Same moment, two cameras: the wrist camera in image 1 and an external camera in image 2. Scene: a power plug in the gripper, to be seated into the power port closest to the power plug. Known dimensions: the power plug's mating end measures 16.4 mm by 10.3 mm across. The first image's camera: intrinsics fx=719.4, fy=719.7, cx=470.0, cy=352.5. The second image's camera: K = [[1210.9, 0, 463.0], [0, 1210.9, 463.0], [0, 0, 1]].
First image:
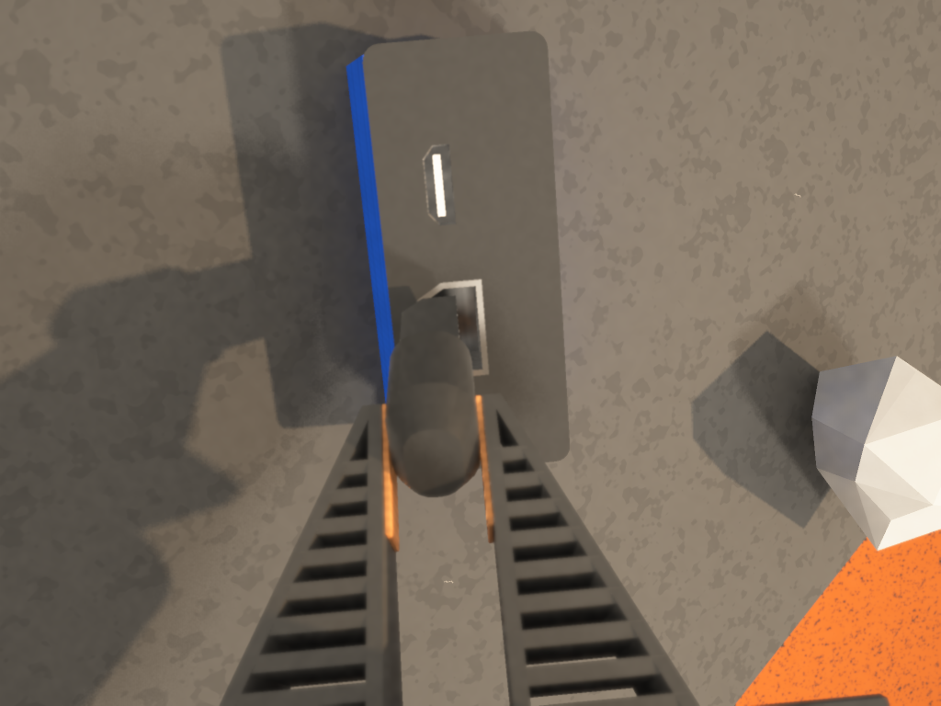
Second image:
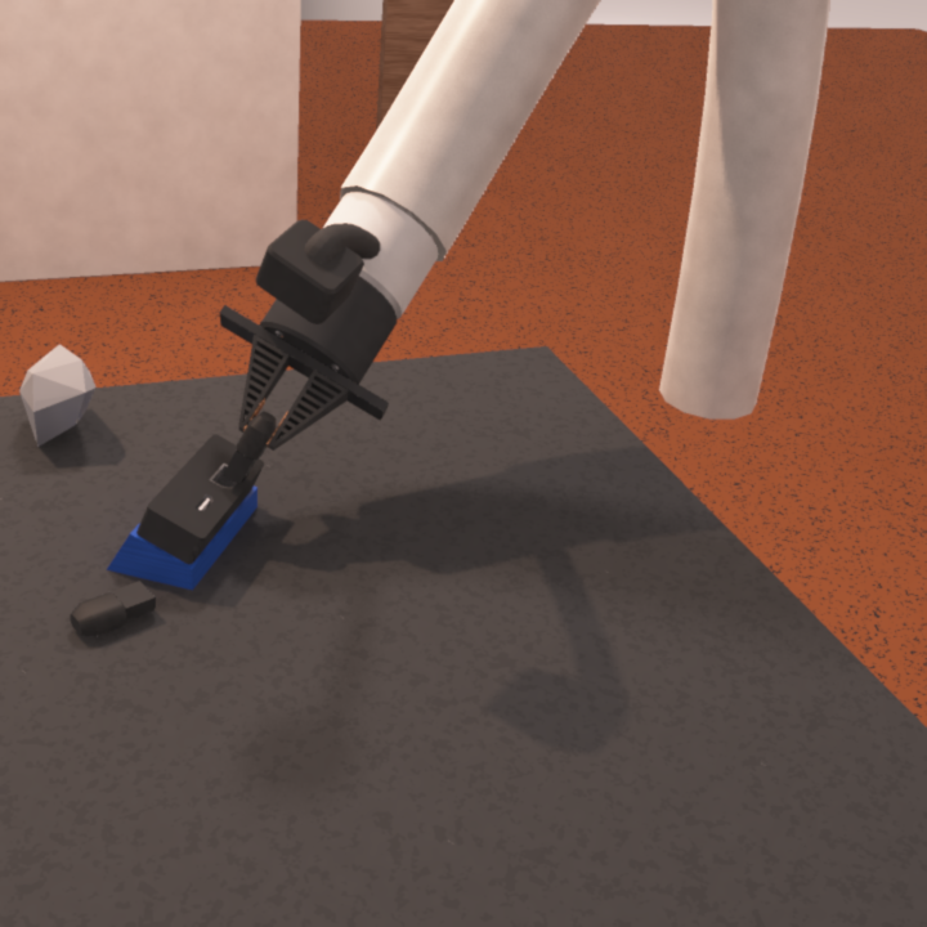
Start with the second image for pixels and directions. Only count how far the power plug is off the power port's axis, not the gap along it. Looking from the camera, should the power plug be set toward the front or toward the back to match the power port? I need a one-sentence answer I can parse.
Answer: It should be set toward the back.

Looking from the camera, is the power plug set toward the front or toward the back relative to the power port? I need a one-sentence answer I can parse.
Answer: It is set toward the front.

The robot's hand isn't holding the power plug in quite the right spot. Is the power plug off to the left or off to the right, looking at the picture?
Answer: It's off to the right.

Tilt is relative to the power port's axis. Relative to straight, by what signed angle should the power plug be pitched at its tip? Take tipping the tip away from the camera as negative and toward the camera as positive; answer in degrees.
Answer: -16°

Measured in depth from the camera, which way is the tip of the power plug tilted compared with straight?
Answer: Toward the camera

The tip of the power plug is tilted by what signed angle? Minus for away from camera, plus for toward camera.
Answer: +16°

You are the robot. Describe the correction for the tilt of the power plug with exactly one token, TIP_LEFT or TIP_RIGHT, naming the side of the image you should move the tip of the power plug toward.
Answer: TIP_RIGHT

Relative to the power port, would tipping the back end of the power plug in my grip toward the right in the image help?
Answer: No

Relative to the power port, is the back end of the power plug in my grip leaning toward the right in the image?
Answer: Yes
